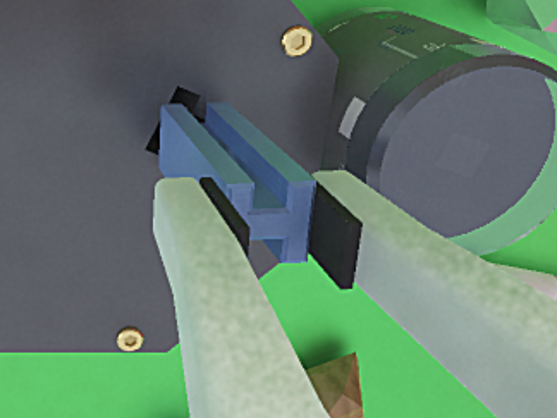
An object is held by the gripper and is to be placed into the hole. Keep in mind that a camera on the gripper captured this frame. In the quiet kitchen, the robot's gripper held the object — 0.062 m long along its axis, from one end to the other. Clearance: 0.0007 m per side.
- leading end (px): (191, 134)
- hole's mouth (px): (192, 131)
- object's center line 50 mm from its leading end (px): (250, 203)
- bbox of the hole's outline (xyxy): [145, 88, 239, 172]
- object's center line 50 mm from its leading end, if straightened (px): (254, 211)
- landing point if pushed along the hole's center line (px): (191, 133)

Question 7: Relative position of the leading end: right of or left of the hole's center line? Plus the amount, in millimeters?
0 mm

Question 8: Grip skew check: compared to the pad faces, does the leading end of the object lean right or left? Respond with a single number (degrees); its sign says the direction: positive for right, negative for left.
1

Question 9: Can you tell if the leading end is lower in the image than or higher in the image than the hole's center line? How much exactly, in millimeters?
lower, 1 mm

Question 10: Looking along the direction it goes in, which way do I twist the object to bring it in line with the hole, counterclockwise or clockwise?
Twist it 25° clockwise.

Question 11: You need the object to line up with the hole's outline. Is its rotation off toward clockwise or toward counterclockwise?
It's off toward counterclockwise.

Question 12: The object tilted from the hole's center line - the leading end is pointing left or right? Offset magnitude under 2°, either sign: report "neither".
neither
